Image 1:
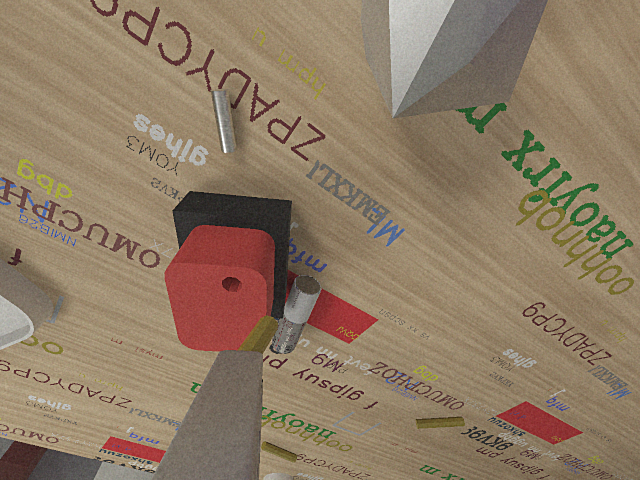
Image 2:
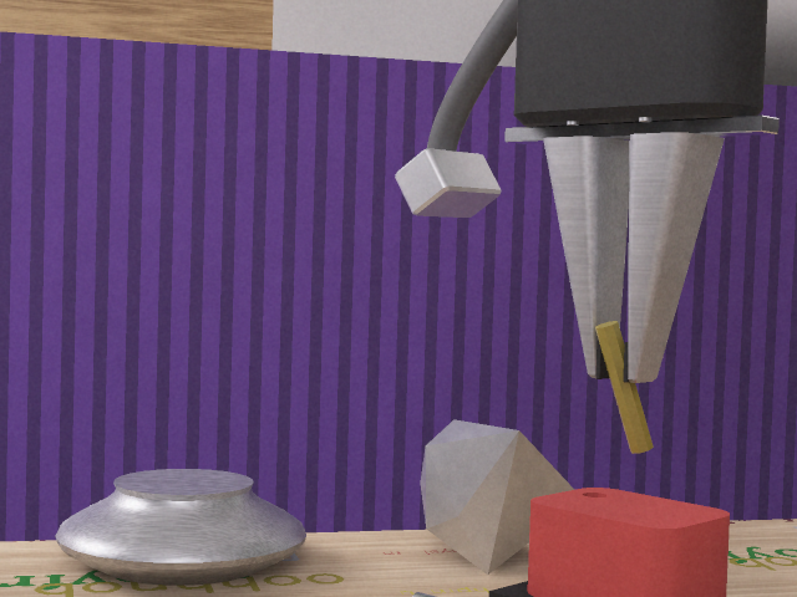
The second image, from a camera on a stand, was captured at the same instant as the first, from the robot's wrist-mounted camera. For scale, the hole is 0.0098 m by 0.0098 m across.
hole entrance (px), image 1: [232, 284]
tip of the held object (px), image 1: [269, 323]
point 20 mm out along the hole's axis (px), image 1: [221, 314]
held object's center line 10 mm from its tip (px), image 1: [259, 337]
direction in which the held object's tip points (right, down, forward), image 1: [0.24, -0.35, 0.91]
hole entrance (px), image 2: [595, 495]
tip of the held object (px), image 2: [642, 449]
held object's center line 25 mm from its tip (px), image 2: [625, 390]
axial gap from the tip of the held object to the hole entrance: 17.2 mm
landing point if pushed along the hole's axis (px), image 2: [640, 491]
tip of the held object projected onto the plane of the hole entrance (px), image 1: [273, 298]
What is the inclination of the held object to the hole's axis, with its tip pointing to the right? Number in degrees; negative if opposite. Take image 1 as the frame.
+18
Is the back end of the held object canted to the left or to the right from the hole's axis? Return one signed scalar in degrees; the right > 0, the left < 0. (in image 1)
-18
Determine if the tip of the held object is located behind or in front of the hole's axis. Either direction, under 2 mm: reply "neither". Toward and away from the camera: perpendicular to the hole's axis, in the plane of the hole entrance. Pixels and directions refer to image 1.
behind
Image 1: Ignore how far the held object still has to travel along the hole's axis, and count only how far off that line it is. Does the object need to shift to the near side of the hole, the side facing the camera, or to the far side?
near
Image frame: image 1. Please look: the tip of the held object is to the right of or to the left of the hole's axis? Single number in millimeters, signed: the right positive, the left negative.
+21.9
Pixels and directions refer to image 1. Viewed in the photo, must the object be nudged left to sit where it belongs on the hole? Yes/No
Yes
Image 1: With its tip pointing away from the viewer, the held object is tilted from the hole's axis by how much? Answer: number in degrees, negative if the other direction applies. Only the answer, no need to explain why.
+7
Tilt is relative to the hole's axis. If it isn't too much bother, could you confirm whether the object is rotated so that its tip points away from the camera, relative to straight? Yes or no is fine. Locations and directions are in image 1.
Yes
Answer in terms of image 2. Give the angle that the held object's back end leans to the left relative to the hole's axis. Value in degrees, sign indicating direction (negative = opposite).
+17
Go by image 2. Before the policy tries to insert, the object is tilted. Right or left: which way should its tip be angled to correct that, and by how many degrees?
Left, 17 degrees
